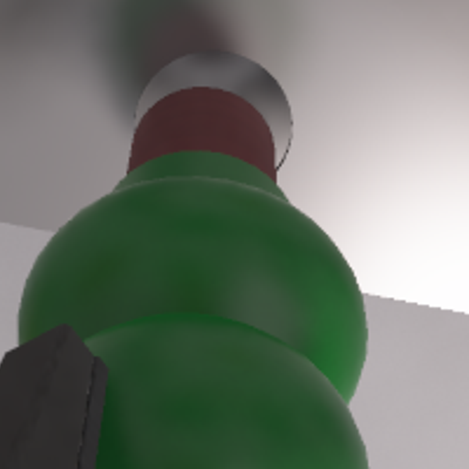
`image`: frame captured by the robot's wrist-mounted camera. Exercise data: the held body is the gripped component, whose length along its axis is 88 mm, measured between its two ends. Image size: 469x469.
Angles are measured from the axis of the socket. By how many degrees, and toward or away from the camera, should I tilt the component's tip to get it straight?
3 degrees, away from the camera.

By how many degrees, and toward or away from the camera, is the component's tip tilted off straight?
3 degrees, toward the camera.

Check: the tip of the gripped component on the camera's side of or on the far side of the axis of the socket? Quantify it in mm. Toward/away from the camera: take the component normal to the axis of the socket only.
1 mm to the far side
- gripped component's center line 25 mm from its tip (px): x=198, y=238
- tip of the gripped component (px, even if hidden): x=203, y=152
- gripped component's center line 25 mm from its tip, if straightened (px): x=200, y=230
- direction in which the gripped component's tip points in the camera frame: [0.03, -0.69, 0.72]
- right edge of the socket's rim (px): x=292, y=132
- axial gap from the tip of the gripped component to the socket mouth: 7 mm
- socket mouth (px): x=213, y=130
